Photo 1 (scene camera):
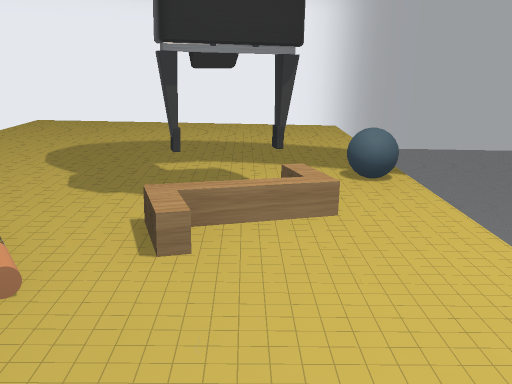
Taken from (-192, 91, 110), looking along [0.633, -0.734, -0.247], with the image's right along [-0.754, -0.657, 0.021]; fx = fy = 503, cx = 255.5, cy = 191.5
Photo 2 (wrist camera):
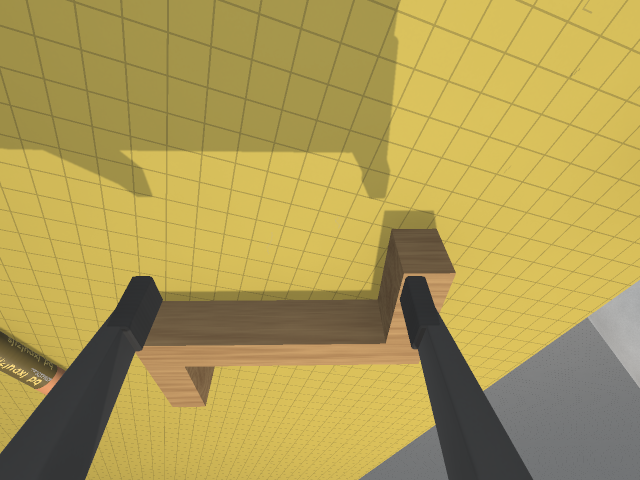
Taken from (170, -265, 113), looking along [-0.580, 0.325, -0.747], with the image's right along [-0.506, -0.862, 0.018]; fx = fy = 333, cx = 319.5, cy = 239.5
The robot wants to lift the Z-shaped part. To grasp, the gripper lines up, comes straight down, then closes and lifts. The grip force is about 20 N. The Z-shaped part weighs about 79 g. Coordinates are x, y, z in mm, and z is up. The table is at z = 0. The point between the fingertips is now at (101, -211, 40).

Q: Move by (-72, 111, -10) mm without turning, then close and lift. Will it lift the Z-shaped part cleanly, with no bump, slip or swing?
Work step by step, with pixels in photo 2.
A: Open fingertips: (129, 407) and (268, 405)
Their height above the table: 30 mm
Way in: clear.
Between the pads: nothing. They close 3 mm short of it.
Answer: No

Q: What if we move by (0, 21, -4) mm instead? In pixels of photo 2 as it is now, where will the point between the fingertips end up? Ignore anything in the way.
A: (235, 299)

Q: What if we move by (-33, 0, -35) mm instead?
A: (326, 269)

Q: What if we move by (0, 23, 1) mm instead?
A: (228, 312)
